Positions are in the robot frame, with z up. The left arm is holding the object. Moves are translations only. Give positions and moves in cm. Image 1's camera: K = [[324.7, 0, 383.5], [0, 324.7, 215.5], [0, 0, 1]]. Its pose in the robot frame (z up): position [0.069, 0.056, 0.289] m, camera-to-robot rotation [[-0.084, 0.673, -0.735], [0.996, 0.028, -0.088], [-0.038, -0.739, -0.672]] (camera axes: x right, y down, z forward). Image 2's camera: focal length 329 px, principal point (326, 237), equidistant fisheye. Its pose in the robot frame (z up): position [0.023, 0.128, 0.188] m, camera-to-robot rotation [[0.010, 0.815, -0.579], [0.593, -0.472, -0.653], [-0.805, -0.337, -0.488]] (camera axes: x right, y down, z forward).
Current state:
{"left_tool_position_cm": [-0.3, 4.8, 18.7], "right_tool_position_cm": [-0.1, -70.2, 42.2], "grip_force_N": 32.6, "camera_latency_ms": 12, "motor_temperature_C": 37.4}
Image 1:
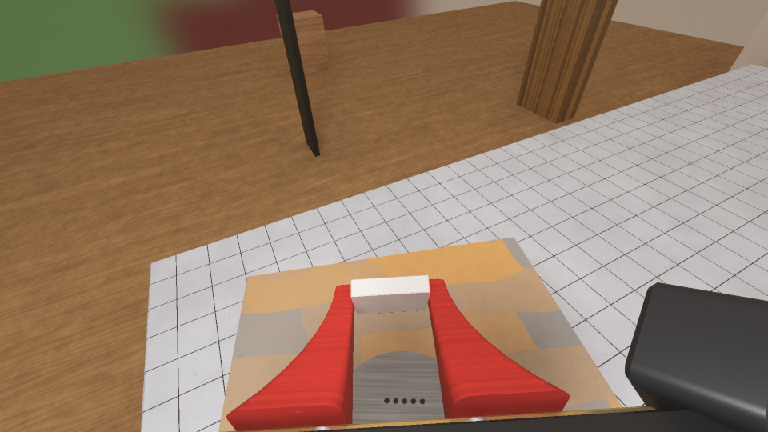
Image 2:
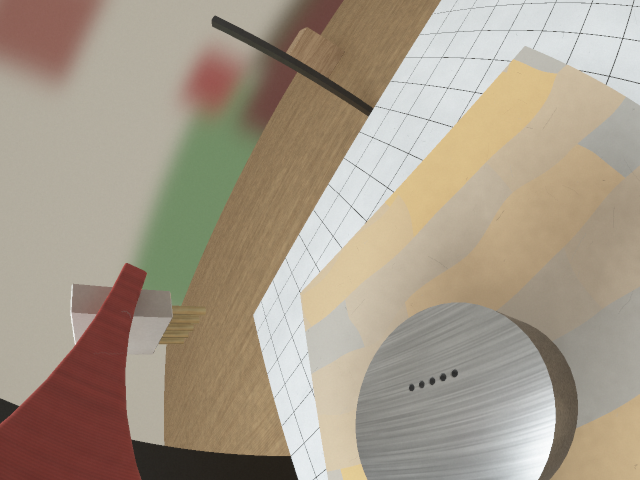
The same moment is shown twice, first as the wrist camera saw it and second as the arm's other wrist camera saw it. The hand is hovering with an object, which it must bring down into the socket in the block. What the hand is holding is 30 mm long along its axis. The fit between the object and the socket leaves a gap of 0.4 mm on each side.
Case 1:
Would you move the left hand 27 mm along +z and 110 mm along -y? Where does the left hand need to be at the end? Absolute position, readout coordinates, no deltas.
[-0.3, -6.2, 21.4]
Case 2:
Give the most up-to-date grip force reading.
32.6 N
